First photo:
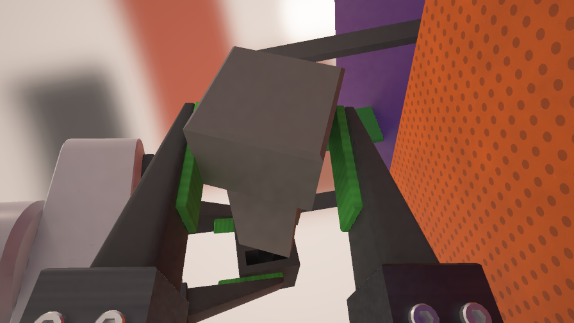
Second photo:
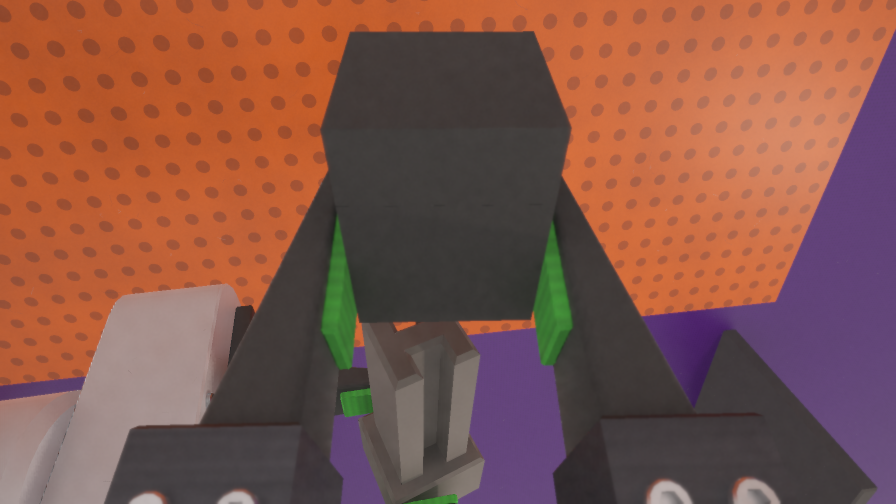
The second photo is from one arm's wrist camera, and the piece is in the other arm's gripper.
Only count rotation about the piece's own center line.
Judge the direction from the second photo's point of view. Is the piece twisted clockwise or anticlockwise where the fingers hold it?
Anticlockwise
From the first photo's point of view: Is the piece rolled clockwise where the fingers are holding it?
Yes
